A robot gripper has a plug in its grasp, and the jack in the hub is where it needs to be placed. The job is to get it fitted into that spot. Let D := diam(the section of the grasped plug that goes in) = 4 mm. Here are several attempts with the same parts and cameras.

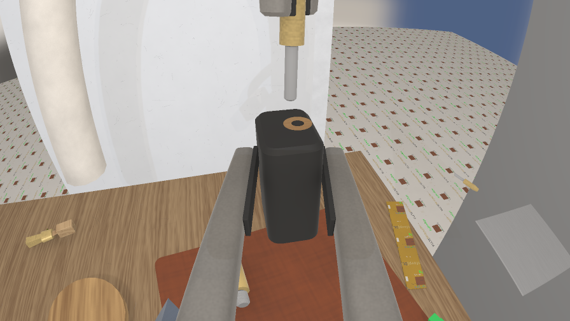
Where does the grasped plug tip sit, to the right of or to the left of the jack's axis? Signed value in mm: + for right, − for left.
-2.4

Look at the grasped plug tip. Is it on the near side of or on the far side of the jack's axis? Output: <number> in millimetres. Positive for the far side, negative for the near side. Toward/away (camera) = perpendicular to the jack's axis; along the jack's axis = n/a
-1.0

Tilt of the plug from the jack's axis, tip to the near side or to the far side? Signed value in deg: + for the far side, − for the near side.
-4

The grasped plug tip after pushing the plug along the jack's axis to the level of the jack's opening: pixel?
[290, 124]

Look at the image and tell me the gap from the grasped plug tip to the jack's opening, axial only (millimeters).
9.1 mm

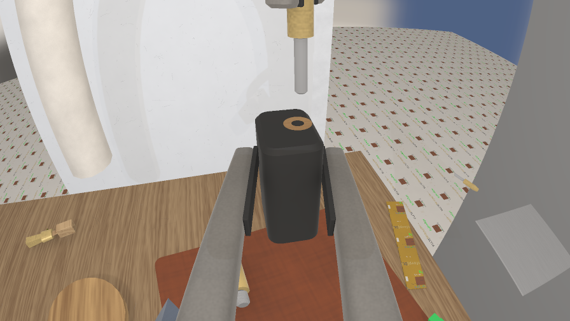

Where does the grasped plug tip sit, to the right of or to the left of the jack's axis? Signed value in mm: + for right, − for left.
1.1

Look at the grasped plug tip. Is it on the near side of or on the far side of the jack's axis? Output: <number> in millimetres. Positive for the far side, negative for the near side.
-3.3

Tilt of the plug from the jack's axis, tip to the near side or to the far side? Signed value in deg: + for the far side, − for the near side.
1

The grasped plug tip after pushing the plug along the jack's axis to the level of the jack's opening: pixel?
[300, 128]

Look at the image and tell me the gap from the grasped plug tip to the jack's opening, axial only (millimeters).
12.5 mm

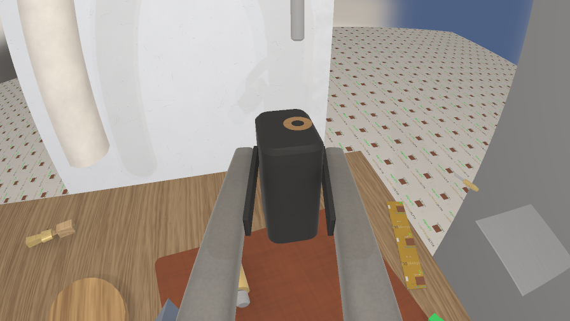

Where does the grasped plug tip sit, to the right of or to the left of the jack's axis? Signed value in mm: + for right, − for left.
0.0

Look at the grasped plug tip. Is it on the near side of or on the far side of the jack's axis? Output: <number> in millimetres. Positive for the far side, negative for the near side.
-0.1

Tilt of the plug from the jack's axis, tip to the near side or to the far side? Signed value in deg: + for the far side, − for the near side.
0

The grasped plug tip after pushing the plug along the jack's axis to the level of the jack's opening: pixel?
[297, 123]

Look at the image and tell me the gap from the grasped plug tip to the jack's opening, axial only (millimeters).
28.3 mm

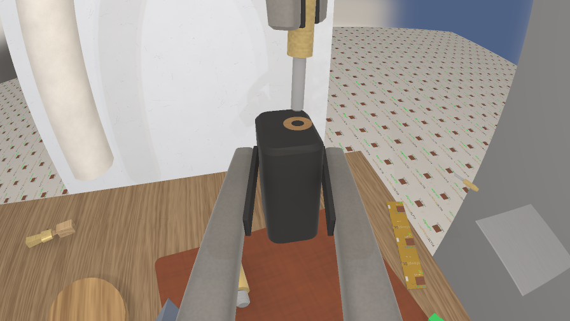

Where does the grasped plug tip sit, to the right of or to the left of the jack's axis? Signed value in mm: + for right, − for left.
-0.2

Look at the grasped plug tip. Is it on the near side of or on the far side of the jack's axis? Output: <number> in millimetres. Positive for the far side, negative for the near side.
-3.3

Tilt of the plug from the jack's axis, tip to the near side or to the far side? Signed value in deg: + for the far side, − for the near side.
0

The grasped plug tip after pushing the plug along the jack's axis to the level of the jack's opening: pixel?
[297, 127]

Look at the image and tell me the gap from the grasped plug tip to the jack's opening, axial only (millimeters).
6.6 mm

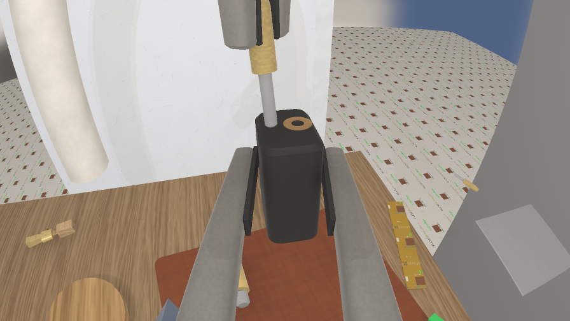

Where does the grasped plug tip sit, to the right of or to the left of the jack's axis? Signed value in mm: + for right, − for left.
-8.6

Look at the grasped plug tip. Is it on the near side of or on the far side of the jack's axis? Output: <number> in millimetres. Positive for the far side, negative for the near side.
-5.9

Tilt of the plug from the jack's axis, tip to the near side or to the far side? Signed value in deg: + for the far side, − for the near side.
-3

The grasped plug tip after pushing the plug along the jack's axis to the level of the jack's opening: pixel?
[271, 132]

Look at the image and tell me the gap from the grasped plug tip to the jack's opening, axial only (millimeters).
2.5 mm

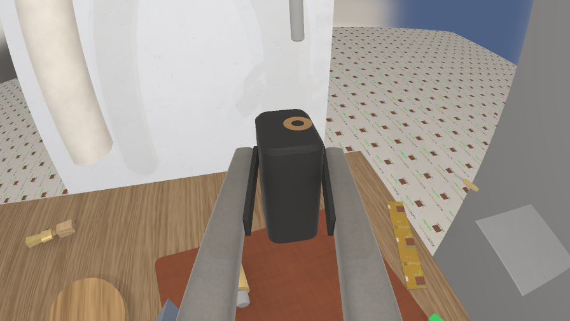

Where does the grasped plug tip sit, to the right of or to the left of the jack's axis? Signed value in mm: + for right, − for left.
0.0

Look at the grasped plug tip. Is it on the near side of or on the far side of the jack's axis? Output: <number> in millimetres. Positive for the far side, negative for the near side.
0.0

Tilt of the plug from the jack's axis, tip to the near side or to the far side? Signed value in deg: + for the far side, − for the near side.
4

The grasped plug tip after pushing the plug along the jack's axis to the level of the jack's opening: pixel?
[297, 123]

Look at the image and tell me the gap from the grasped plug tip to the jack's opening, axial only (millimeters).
28.2 mm
